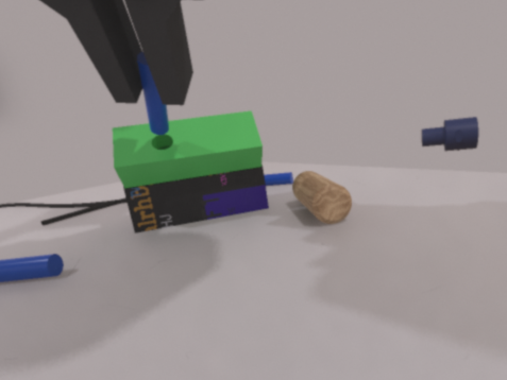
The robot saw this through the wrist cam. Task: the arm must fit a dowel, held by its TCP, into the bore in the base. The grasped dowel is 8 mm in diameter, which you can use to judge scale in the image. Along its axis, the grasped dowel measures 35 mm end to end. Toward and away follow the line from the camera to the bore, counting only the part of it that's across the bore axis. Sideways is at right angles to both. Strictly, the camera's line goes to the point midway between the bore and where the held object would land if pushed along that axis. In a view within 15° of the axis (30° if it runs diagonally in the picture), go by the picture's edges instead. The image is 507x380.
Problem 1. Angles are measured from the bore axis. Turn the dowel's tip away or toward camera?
toward
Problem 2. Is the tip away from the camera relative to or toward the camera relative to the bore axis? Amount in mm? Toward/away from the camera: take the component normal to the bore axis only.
Away, 1.2 mm
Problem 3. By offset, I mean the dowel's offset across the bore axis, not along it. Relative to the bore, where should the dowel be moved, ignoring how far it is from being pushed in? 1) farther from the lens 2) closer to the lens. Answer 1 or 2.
2
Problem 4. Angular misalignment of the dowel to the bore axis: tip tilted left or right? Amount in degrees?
Left, 5.8°
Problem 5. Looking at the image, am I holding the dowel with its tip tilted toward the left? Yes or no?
Yes
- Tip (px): (159, 128)
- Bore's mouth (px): (162, 141)
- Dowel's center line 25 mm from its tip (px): (152, 81)
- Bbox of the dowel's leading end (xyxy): [149, 121, 169, 134]
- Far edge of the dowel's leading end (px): (157, 121)
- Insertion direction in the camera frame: [-0.09, 0.52, 0.85]
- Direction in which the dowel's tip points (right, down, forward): [-0.20, 0.50, 0.84]
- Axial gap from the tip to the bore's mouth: 7.4 mm
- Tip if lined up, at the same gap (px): (158, 130)
